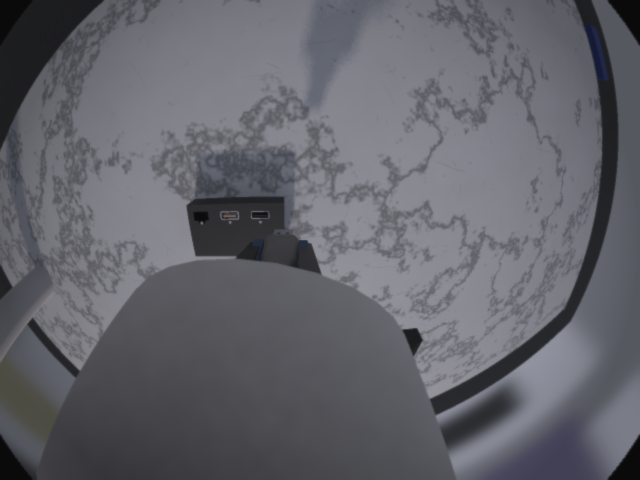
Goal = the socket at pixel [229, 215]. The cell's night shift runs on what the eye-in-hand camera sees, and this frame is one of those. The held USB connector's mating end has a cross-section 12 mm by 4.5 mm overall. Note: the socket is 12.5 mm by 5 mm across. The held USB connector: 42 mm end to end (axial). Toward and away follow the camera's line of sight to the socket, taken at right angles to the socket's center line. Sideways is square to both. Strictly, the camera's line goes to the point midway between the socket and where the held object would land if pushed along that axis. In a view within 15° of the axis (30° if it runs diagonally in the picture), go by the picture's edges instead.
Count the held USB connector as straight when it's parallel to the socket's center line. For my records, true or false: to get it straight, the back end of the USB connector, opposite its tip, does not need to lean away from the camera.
True
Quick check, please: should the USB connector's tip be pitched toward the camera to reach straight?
No
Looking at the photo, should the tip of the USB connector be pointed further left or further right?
It should be pointed further left.
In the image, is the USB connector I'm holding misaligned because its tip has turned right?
Yes
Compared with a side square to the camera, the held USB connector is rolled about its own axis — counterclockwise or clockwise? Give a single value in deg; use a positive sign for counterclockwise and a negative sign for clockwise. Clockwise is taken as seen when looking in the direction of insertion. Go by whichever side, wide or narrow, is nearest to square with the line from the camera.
10
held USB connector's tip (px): (284, 232)
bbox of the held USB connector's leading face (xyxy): [274, 229, 293, 235]
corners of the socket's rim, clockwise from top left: (221, 212), (237, 212), (238, 218), (221, 218)
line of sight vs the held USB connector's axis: 26 degrees
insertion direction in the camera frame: [-0.11, -0.43, 0.89]
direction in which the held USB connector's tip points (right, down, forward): [-0.06, -0.46, 0.89]
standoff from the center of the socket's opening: 23 mm
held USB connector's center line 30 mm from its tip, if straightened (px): (282, 256)
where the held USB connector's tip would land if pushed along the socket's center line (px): (284, 219)
